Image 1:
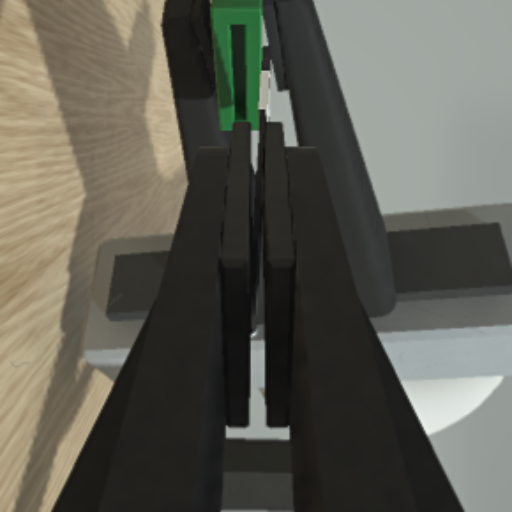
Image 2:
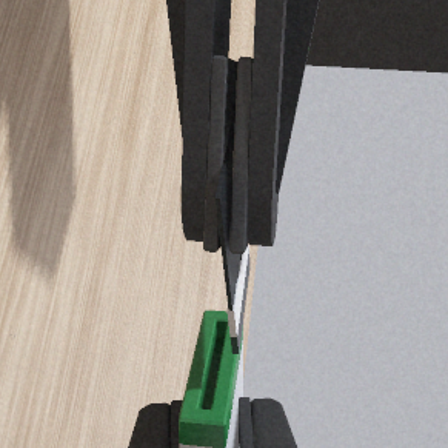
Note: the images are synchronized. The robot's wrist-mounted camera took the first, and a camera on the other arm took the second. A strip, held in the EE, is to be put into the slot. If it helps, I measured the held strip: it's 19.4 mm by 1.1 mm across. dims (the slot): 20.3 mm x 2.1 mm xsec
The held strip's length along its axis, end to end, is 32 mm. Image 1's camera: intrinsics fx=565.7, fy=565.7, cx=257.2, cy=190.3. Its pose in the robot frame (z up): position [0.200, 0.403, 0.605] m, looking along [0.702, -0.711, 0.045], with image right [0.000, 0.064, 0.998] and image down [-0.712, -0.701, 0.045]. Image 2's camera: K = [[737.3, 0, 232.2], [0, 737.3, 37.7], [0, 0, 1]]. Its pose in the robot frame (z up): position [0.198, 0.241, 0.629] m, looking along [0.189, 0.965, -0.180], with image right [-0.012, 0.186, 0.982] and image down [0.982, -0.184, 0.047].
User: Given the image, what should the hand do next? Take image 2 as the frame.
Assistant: Tilt the strip's tail end 4° right and 9° farther from the camera, pivoting on its leading end. Shift the strip 4.9 mm left and 4.1 mm closer to the camera. Then slide it straight in.

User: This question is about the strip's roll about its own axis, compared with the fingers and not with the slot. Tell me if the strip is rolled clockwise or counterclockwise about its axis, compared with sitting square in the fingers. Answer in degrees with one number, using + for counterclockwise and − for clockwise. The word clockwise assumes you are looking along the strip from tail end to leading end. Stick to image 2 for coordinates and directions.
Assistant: 0
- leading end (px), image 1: (266, 91)
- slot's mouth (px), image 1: (238, 78)
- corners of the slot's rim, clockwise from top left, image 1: (229, 25), (243, 25), (246, 121), (234, 121)
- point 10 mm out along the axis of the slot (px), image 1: (237, 124)
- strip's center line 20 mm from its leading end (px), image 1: (258, 216)
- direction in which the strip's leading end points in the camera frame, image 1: [0.06, -0.89, 0.45]
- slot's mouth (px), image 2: (213, 360)
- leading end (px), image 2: (241, 306)
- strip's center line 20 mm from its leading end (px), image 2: (232, 218)
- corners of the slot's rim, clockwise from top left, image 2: (216, 319), (227, 320), (210, 408), (197, 407)
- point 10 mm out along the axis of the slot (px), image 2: (213, 312)
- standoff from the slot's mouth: 7.8 mm
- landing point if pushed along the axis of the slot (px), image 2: (242, 343)
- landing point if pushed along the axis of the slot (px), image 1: (265, 55)

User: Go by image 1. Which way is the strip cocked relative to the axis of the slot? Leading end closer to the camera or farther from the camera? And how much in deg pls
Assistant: 10° closer

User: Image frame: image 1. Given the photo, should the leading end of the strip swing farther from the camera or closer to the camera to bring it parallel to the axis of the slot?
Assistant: farther

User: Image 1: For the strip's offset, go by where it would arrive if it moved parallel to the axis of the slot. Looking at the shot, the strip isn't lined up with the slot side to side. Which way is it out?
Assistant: Right

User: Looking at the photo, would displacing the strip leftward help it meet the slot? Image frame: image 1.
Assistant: Yes
